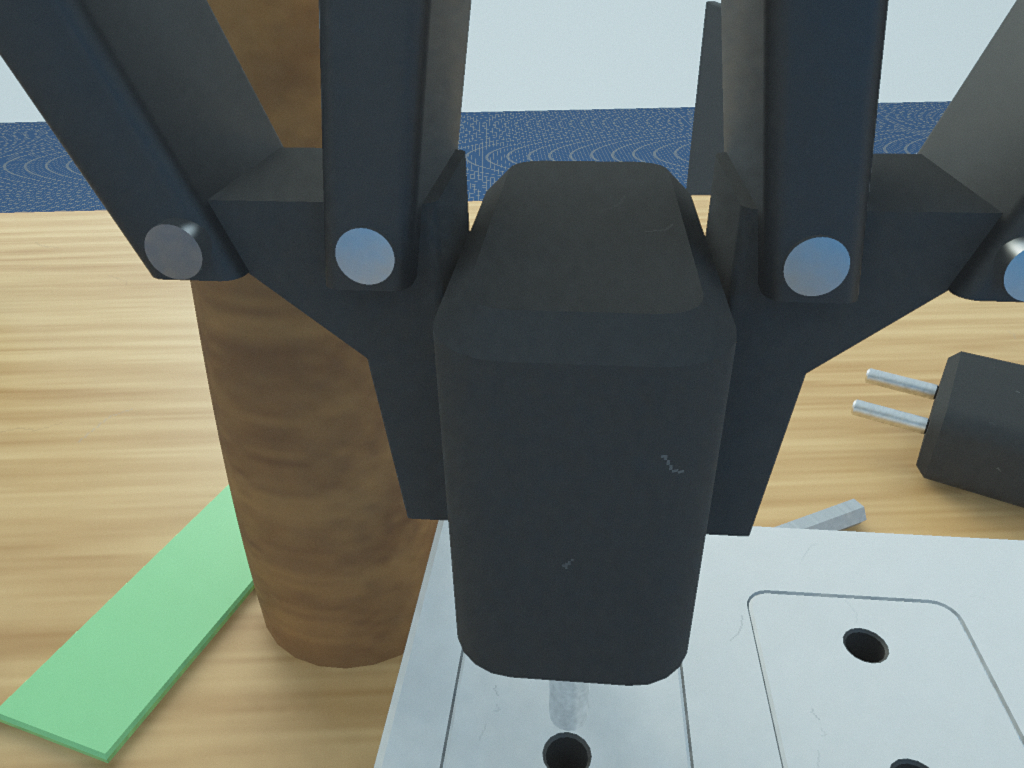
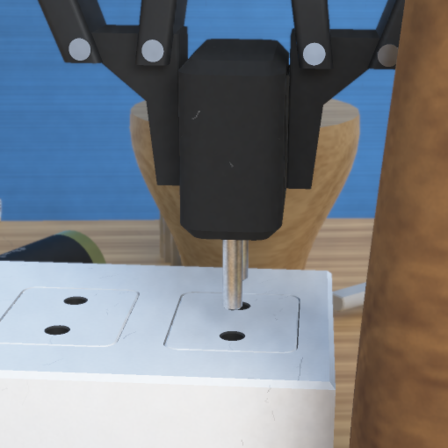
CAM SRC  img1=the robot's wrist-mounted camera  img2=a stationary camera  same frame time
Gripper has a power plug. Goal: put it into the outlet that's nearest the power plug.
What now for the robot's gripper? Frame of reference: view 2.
It's lined up and straight, so guide it straight in.
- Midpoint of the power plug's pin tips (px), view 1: [570, 647]
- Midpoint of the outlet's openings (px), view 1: [569, 685]
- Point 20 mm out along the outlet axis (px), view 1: [573, 574]
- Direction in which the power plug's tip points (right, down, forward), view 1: [0.01, 0.85, 0.52]
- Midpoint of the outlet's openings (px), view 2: [235, 320]
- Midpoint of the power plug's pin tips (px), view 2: [235, 292]
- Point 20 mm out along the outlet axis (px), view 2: [236, 238]
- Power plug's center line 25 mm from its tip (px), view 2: [236, 187]
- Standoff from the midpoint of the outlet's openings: 7 mm
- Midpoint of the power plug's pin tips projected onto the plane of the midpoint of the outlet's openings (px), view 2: [235, 320]
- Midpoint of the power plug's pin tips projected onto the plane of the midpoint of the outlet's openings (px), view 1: [569, 682]
